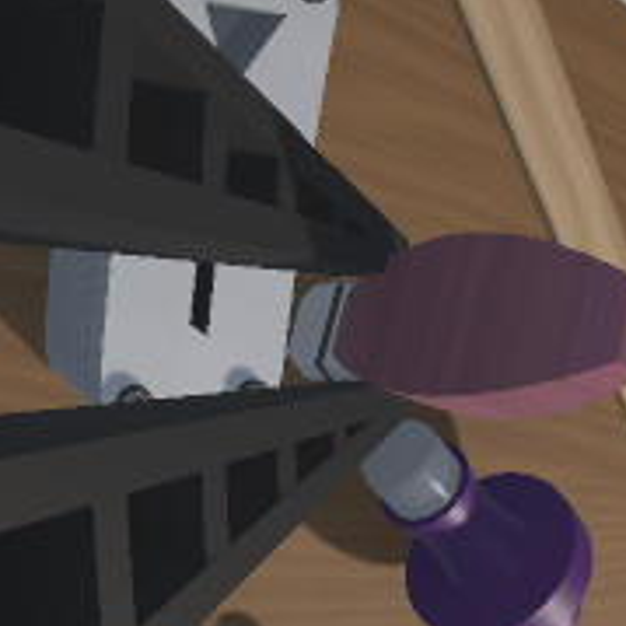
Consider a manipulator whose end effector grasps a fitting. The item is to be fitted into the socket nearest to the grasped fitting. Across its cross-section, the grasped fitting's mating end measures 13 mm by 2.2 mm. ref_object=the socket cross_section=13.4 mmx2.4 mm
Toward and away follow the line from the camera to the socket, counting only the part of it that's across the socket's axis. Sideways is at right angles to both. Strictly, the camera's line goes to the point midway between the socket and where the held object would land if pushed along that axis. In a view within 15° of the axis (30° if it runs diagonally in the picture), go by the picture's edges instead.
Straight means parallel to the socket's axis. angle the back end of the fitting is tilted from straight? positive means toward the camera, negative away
+10°

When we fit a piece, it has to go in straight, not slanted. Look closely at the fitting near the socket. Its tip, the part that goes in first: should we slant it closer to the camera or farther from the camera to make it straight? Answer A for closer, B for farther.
A

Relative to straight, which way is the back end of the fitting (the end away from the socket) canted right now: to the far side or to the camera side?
Camera side

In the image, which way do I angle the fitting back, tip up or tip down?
Tip up

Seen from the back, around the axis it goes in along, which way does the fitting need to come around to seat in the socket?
Counterclockwise

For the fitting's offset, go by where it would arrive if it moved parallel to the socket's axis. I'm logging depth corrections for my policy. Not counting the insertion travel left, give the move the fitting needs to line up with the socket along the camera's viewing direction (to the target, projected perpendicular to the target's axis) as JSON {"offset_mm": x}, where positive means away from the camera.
{"offset_mm": -1.9}

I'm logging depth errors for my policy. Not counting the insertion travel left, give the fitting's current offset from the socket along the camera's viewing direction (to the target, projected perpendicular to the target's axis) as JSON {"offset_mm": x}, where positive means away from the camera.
{"offset_mm": 1.9}

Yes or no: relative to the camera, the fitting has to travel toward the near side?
Yes
